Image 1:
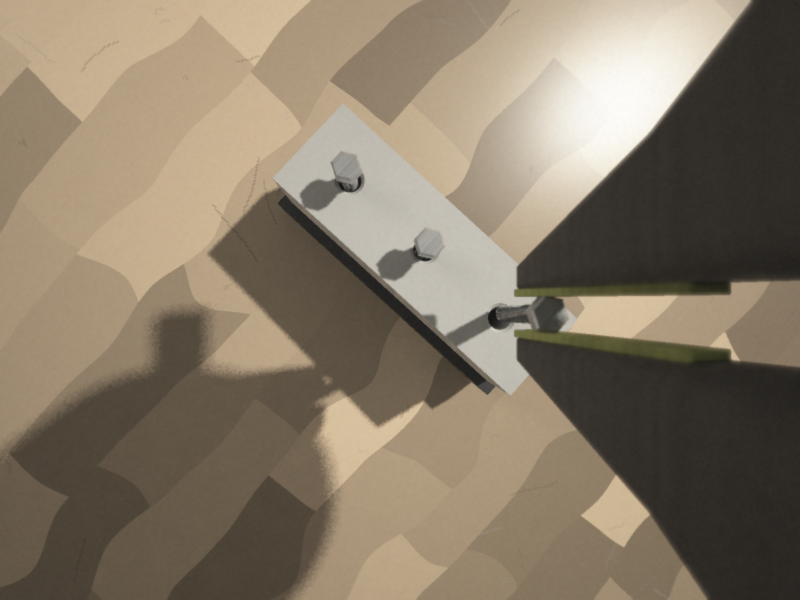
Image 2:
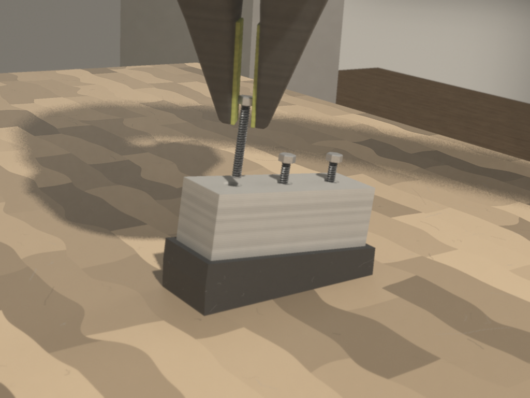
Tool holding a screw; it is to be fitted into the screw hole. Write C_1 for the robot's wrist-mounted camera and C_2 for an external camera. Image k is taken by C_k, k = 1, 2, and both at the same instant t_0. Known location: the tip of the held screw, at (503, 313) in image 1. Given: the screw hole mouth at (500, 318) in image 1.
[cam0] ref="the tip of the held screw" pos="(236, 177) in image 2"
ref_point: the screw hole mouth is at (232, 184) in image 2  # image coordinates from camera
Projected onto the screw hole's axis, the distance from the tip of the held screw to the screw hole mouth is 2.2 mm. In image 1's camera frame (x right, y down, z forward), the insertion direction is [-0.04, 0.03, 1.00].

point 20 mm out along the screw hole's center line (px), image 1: (535, 319)
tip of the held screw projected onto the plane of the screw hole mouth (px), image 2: (235, 184)
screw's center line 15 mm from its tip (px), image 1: (529, 314)
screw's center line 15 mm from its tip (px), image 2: (242, 127)
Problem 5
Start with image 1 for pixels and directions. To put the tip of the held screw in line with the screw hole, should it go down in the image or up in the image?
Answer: down
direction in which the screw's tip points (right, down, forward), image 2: [-0.14, 0.96, 0.25]
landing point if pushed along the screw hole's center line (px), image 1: (500, 313)
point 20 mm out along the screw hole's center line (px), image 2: (241, 117)
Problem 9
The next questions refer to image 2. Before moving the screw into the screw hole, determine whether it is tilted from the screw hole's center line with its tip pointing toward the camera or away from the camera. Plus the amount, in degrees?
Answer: 0°
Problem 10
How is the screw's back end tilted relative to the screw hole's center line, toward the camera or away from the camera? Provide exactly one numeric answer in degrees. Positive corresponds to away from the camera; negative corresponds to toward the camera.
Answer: 0
